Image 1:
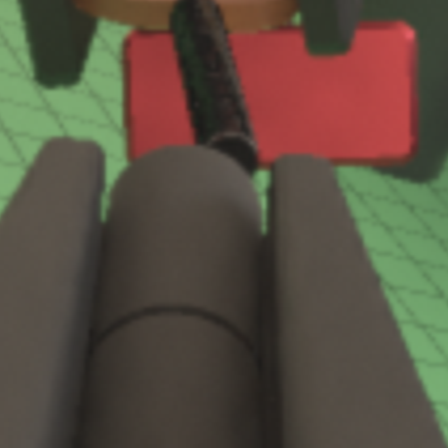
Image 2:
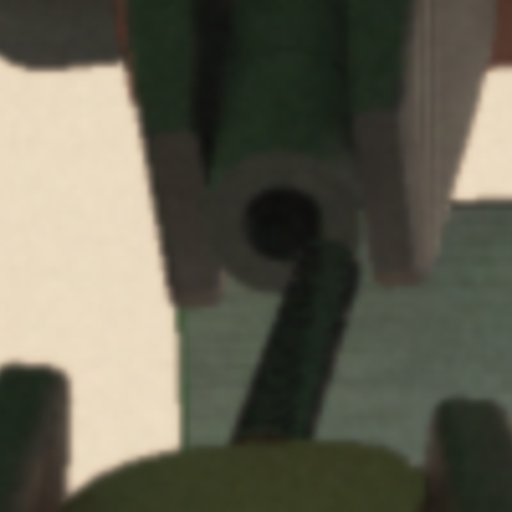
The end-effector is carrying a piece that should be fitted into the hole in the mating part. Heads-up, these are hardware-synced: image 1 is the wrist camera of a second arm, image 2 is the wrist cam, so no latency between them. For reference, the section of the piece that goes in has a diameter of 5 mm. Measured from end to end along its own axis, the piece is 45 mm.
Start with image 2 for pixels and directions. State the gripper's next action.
Swing the piece's tail end 7.0° right, pivoting on its tip. Move the piece 3.4 mm left. Then slide it straight in.

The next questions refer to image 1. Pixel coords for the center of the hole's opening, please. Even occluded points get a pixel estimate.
[184, 213]

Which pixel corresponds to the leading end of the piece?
[230, 162]

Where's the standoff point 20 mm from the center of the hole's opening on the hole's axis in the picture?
[192, 96]

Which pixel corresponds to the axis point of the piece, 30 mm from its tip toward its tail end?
[194, 16]

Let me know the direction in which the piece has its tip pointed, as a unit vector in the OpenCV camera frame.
[0.20, 0.46, -0.86]

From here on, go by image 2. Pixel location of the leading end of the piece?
[328, 269]

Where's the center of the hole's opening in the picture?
[283, 224]

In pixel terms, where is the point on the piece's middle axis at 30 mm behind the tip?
[264, 463]

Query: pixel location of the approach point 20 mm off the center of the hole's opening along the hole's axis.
[275, 342]

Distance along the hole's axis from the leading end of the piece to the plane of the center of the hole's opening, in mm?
6.7 mm

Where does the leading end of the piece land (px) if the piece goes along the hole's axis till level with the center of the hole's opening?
[329, 232]

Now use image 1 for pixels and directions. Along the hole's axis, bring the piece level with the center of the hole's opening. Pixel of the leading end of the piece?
[229, 204]
